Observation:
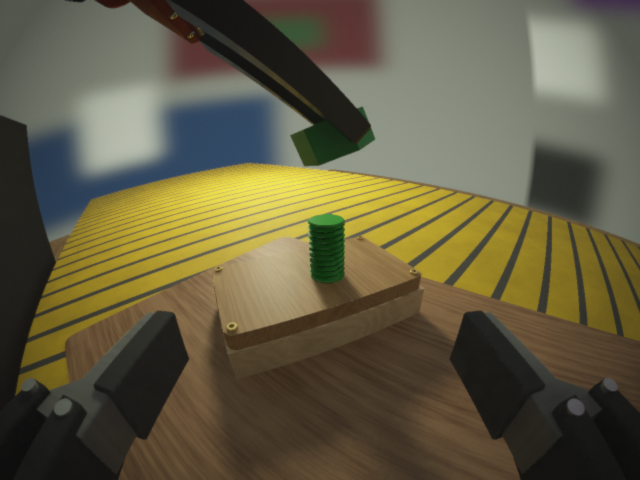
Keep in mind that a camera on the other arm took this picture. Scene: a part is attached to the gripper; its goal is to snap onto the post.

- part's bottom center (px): (339, 152)
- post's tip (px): (326, 219)
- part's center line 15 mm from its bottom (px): (329, 128)
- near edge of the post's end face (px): (325, 225)
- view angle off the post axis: 71 deg
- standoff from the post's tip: 41 mm
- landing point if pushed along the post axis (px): (340, 220)
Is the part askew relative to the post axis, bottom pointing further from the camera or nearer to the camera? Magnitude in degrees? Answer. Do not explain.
further, 3 deg
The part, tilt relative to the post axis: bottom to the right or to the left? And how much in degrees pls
right, 21 deg
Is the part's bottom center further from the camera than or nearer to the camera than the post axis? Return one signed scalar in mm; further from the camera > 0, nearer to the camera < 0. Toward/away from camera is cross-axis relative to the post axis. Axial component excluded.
-2
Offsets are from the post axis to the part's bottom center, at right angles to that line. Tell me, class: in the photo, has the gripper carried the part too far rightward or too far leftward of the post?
It has carried it too far rightward.
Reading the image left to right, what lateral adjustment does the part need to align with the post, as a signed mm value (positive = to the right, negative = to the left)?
-9 mm
